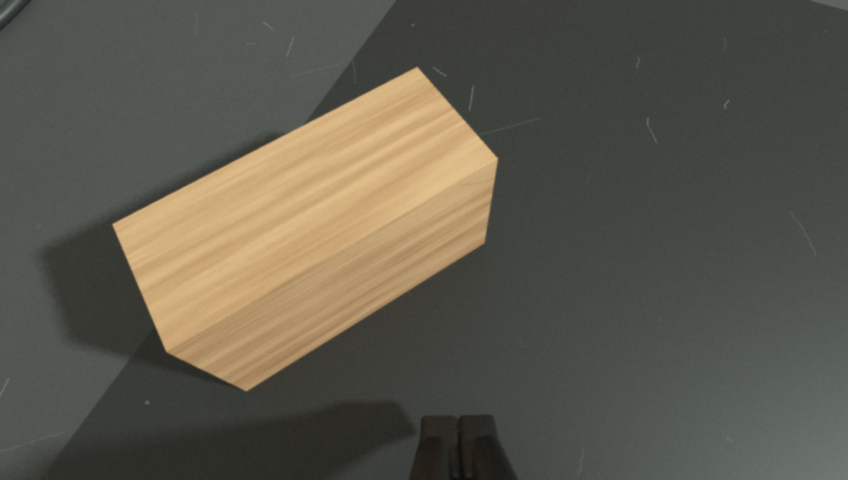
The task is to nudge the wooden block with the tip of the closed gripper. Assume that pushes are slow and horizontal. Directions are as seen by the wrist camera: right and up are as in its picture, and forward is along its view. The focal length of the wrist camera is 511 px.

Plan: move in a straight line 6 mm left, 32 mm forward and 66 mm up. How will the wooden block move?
It slides, and turns counterclockwise by about 30° (seen from above).

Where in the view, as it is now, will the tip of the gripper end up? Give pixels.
(430, 171)

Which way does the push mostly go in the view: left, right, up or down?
up

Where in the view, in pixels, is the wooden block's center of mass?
(328, 235)

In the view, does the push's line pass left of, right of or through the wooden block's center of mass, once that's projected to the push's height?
Right of it

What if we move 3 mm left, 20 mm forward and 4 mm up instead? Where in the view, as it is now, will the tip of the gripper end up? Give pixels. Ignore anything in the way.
(442, 389)
